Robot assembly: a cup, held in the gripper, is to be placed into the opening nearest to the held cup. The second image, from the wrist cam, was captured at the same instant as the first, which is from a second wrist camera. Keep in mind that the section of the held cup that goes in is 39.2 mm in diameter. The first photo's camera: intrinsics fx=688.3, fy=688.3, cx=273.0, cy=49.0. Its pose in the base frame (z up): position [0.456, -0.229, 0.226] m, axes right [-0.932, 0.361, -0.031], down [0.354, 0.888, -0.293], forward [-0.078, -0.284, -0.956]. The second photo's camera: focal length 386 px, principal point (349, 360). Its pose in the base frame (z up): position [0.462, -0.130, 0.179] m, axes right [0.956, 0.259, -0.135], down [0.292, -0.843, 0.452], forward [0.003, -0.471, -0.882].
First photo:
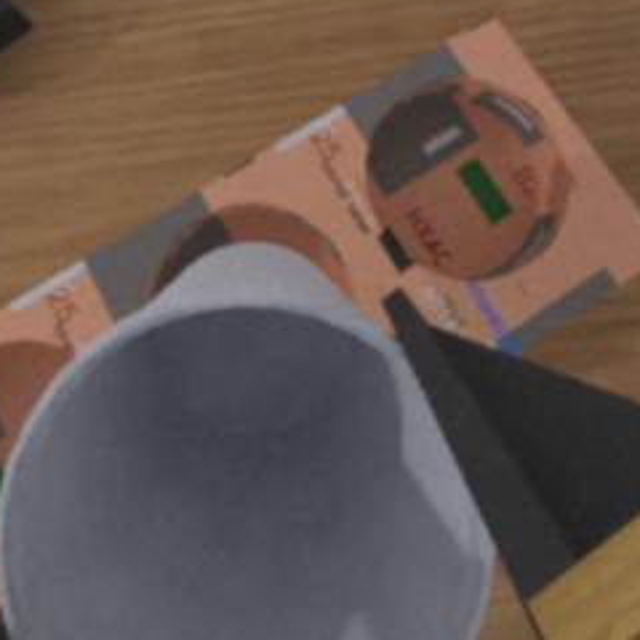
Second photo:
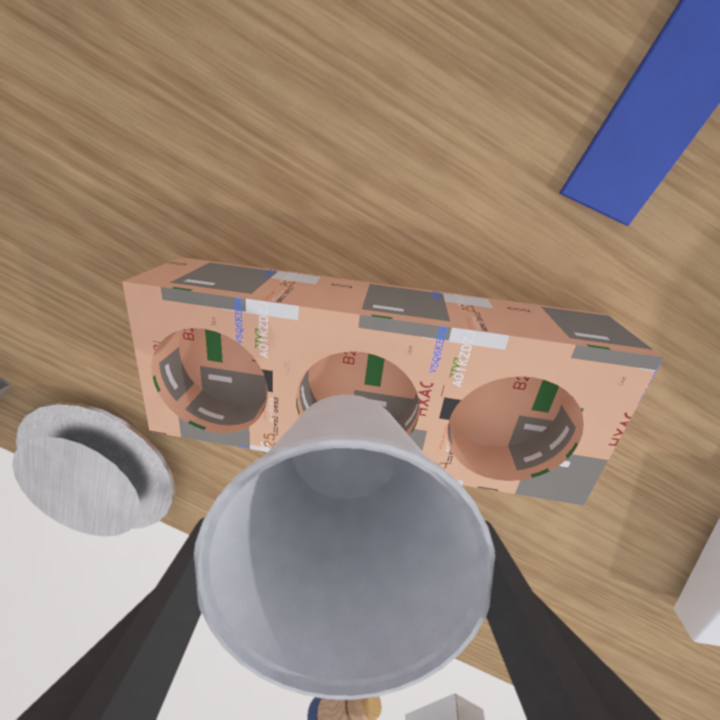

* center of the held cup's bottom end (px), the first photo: (253, 339)
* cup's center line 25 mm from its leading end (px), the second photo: (345, 488)
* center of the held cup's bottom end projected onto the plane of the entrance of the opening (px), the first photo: (260, 325)
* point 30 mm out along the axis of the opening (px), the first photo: (242, 320)
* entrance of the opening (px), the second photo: (356, 407)
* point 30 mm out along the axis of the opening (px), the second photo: (346, 455)
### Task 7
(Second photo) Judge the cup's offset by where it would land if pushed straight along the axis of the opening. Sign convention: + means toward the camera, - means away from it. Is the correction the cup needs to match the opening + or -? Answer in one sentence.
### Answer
The correction is -.
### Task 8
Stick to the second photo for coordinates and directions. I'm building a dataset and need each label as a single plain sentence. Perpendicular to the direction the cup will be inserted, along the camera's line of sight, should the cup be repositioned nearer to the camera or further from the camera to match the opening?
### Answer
It should be repositioned further from the camera.
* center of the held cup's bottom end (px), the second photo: (346, 449)
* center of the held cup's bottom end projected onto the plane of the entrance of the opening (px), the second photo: (356, 399)
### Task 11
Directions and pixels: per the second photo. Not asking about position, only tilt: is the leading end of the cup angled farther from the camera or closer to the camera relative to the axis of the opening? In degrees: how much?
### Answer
16° farther
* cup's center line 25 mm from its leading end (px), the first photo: (250, 400)
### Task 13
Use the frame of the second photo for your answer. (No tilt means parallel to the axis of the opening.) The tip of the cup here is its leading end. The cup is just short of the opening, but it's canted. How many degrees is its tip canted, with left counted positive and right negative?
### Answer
+5°
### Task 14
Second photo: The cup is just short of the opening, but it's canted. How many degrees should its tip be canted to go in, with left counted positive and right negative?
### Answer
-5°
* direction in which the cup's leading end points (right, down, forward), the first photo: [-0.01, 0.01, 1.00]
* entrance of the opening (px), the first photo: (251, 310)
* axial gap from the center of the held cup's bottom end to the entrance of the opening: 32 mm
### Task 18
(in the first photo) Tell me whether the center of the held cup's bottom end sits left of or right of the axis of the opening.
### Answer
right
